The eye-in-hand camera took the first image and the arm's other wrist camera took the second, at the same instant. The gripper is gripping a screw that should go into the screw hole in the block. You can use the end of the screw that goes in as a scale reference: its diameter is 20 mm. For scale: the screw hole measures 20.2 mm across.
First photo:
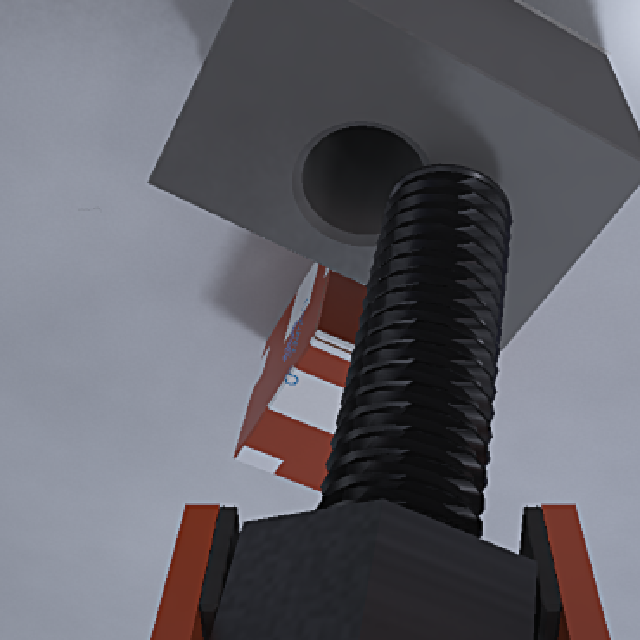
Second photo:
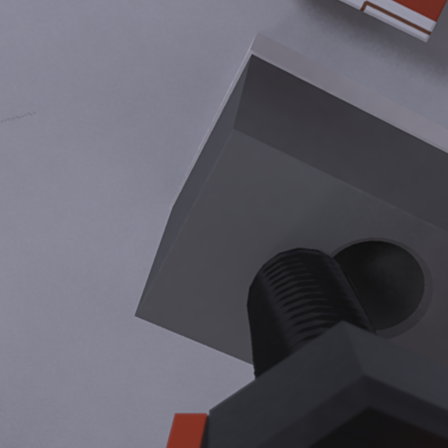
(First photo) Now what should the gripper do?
Swing the screw's tail end 6.6° right and 13.2° towards the camera, pivoting on its tip. Shift the screw 13.8 mm left and 1.0 mm towards the camera. Then guide it straight in.
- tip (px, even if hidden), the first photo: (449, 208)
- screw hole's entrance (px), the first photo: (363, 186)
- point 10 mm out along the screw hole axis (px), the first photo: (359, 219)
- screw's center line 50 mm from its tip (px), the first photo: (403, 495)
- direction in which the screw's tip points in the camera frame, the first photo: [0.16, -0.71, 0.68]
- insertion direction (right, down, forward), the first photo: [0.05, -0.55, 0.84]
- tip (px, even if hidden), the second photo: (300, 297)
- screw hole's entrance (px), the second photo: (373, 290)
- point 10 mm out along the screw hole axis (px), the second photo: (376, 320)
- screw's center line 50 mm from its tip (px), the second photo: (337, 424)
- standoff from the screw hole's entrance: 3.9 mm
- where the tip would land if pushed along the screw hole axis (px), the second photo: (300, 286)
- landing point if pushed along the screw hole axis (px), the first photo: (449, 195)
